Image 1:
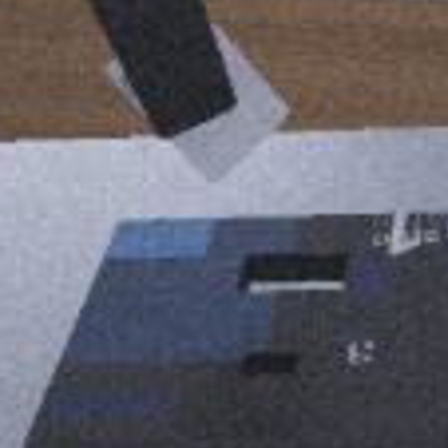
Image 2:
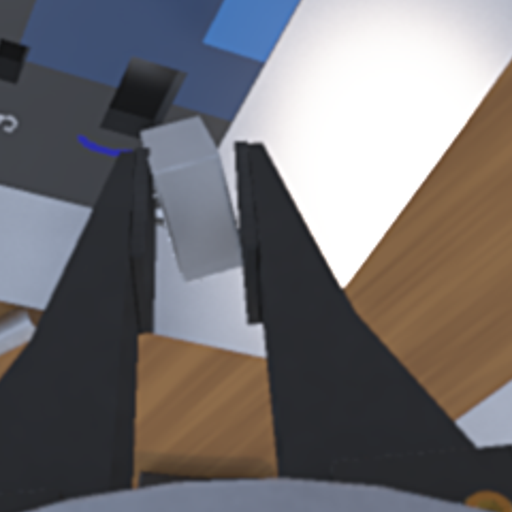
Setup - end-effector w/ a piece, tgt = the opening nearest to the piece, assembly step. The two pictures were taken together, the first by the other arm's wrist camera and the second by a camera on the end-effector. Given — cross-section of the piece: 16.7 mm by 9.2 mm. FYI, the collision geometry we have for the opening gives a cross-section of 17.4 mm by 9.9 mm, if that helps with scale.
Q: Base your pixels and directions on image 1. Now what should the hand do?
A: Swing the piece's back end 29 deg right and 5 deg closer to the camera, pivoting on its leading end. Turn it 34 deg clockwise, as seen from its back end. Move the piece 4.3 mm right and 6.9 mm closer to the camera. Then guide it straight in.
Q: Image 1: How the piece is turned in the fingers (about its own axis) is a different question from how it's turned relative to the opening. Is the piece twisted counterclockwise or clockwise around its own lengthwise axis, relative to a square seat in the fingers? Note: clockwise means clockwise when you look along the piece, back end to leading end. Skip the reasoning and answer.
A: counterclockwise
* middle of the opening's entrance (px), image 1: (292, 271)
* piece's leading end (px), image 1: (244, 142)
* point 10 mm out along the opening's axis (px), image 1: (284, 220)
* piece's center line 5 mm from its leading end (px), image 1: (224, 120)
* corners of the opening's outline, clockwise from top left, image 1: (245, 254), (349, 252), (342, 289), (234, 291)
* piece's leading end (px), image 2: (182, 173)
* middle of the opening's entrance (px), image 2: (142, 100)
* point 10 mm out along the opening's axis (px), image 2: (139, 140)
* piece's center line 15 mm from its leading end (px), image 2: (194, 202)
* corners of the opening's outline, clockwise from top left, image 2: (131, 55), (187, 73), (152, 142), (98, 127)
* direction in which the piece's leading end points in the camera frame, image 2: [-0.23, -0.20, 0.95]
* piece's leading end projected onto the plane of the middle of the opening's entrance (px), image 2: (185, 85)
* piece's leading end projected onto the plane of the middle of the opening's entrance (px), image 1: (262, 252)
